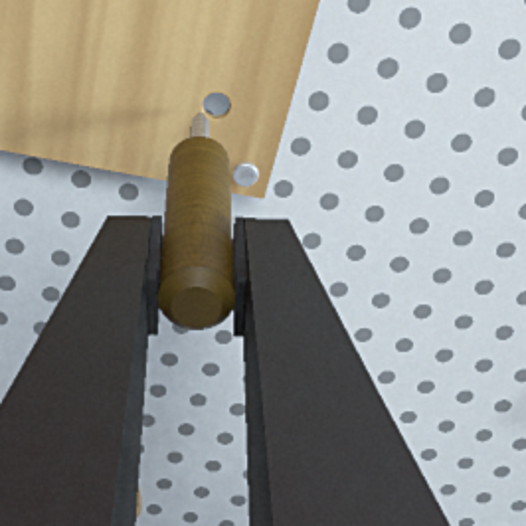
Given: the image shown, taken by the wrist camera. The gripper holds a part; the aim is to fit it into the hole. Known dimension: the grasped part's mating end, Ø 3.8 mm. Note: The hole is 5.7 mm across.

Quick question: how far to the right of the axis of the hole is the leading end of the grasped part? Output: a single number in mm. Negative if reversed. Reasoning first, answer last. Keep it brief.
Tip at (200, 112), hole at (216, 106)
Gap along the axis ≈ 2.4 mm
Pushed straight in, it lands at (200, 107)
Its miss has a component of 16.0 px to the left
Scale that way ≈ 4.86 px/mm
Offset = 16.0 / 4.86 = 3.3 mm
Answer: -3.3

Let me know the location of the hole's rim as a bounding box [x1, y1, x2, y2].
[202, 93, 230, 118]

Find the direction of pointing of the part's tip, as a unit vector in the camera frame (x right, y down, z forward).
[0.01, -0.54, 0.84]

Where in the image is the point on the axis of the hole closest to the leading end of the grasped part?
(216, 110)

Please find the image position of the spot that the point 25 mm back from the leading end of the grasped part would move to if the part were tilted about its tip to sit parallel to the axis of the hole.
(199, 168)
